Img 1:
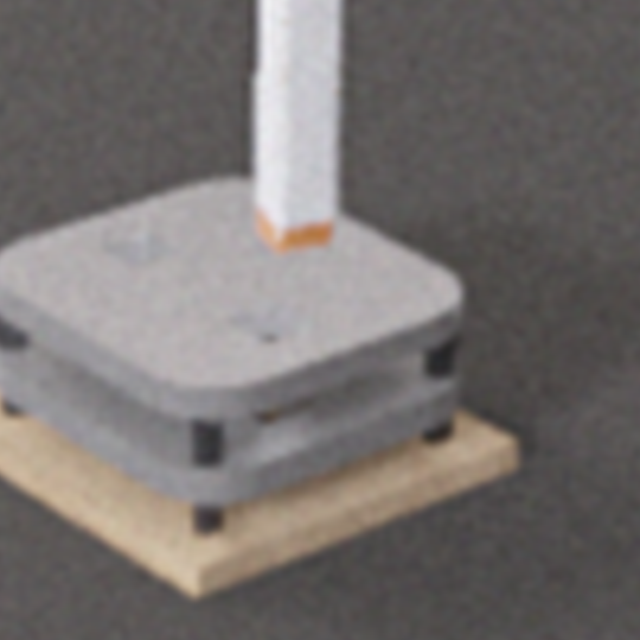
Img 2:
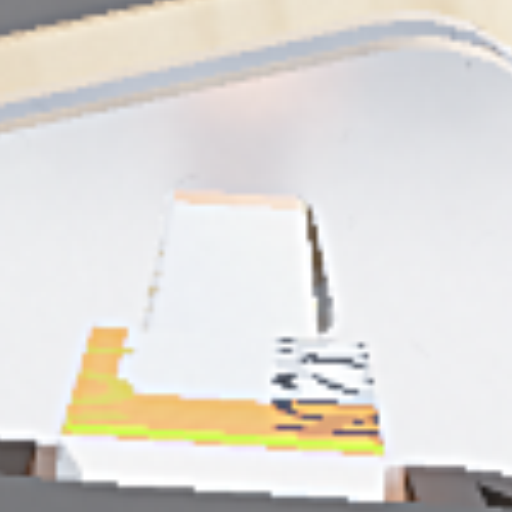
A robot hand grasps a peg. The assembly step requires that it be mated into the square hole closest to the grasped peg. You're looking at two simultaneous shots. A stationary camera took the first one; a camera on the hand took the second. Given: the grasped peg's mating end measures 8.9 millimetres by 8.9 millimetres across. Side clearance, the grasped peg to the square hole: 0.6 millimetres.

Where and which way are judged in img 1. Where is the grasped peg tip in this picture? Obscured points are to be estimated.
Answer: [295, 235]

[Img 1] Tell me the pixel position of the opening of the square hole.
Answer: [271, 321]

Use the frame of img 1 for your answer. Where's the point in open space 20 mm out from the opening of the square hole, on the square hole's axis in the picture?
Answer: [272, 204]

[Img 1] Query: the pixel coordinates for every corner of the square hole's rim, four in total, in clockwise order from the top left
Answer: [224, 319], [277, 301], [319, 324], [266, 343]

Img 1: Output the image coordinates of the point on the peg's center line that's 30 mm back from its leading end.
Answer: [299, 55]

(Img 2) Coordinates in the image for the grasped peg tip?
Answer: [231, 262]

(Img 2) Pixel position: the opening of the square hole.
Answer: [253, 277]

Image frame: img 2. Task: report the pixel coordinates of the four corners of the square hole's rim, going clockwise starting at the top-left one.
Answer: [168, 223], [309, 194], [338, 330], [199, 359]

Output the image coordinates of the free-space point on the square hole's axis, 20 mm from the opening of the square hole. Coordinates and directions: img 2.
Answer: [253, 352]

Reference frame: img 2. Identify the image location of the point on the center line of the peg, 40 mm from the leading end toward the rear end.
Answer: [221, 431]

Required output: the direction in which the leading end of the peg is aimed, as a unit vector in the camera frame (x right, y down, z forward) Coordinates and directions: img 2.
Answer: [0.08, -0.18, 0.98]

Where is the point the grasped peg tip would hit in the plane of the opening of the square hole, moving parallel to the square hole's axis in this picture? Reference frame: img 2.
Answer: [233, 208]

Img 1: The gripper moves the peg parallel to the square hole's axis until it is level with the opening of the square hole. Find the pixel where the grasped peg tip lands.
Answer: [295, 333]

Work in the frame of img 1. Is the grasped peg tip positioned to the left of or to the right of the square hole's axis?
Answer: right

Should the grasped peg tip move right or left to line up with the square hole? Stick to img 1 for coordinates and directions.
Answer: left

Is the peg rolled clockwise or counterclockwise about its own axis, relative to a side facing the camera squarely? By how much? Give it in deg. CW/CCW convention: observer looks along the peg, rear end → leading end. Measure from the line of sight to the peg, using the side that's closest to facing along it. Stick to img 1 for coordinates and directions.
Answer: Unclear from this view: somewhere between 4° clockwise and 46° counterclockwise. A closer look or another angle would help.

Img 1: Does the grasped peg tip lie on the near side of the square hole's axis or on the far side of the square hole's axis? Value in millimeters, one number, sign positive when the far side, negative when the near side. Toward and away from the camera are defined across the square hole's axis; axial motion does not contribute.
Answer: -4

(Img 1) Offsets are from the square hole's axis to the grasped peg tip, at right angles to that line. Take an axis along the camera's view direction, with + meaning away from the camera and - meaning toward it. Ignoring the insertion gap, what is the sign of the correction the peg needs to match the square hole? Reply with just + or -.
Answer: +

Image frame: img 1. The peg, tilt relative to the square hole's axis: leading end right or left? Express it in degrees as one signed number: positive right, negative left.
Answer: -1

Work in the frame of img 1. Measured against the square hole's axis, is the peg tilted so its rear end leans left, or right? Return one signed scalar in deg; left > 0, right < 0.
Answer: -1

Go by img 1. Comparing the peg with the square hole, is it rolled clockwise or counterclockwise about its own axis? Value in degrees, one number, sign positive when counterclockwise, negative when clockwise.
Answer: -16

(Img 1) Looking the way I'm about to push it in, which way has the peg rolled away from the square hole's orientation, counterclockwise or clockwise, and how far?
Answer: Clockwise, 16°.

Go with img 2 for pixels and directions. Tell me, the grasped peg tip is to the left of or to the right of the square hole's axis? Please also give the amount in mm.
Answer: left, 1 mm
